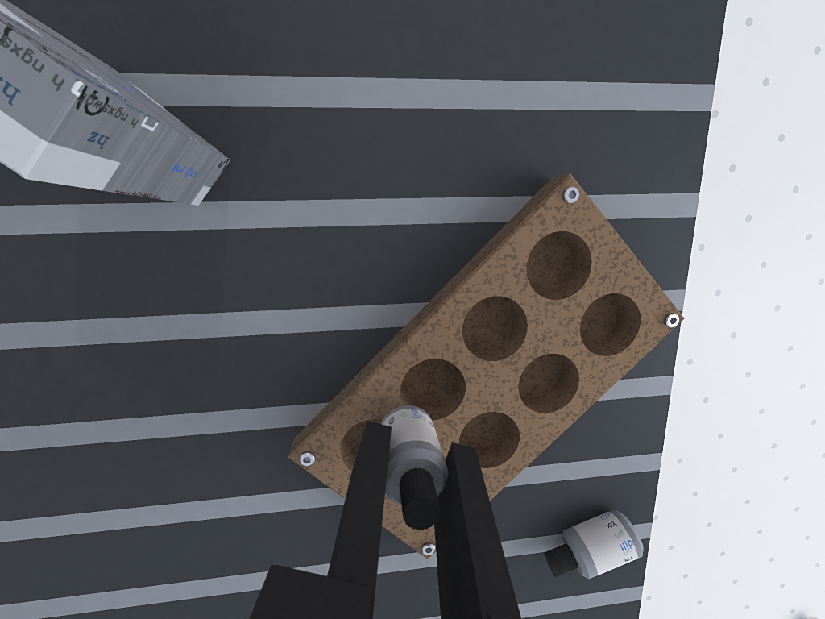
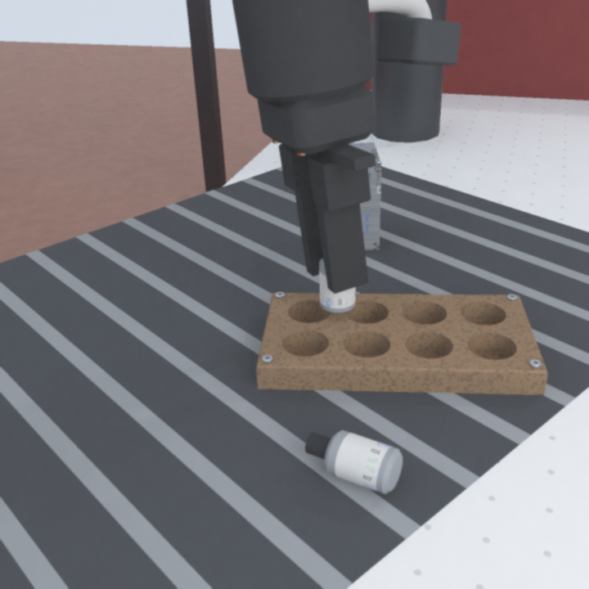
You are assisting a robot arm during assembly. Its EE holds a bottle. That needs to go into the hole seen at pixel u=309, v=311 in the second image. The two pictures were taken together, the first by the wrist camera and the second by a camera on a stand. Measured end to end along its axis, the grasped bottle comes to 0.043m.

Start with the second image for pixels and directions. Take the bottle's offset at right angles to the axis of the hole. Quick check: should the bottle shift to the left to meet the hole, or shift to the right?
It should shift to the left.
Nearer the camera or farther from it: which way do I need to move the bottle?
Farther from it.
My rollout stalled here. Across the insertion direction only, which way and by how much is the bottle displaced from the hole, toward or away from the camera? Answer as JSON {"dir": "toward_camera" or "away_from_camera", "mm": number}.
{"dir": "toward_camera", "mm": 2.0}
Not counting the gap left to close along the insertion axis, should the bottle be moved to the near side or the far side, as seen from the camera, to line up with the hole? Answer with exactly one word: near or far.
far
